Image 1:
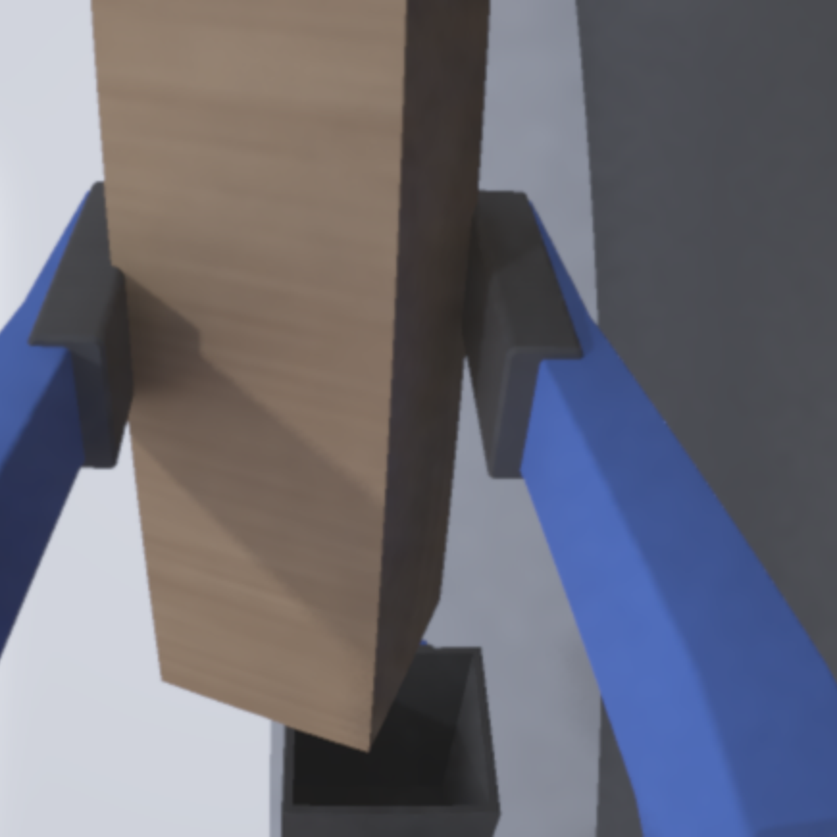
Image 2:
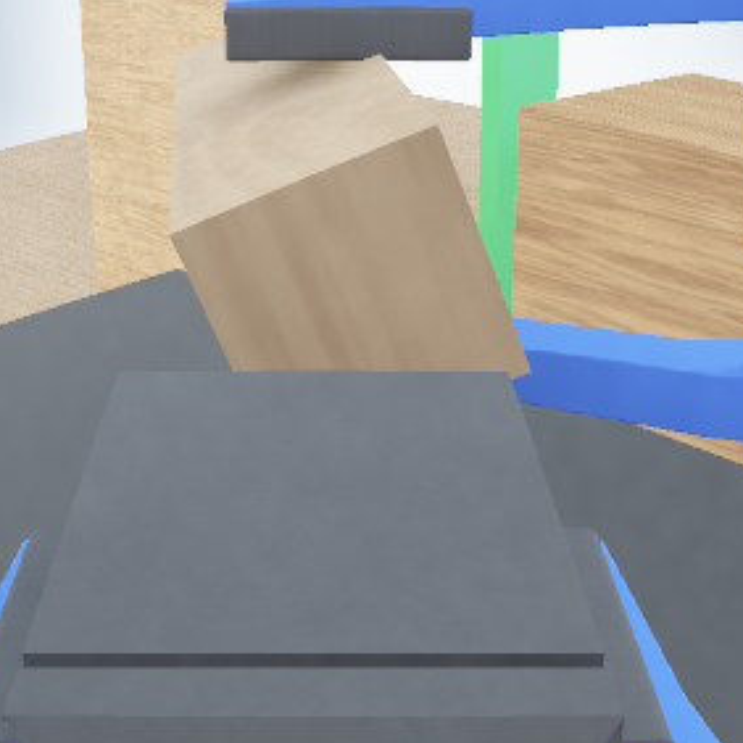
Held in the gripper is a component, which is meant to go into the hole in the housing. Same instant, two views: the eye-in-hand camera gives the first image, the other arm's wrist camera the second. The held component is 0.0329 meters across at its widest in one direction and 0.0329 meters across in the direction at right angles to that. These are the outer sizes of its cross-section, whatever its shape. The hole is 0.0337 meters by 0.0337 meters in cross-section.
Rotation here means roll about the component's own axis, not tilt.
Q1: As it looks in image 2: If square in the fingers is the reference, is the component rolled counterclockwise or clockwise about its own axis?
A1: counterclockwise

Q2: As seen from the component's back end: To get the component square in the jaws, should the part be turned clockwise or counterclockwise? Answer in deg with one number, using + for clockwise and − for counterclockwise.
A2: -22.3

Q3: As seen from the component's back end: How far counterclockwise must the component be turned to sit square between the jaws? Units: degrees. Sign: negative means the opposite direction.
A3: 22.3

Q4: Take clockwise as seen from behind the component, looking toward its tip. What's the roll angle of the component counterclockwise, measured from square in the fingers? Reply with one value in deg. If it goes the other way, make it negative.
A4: -22.3
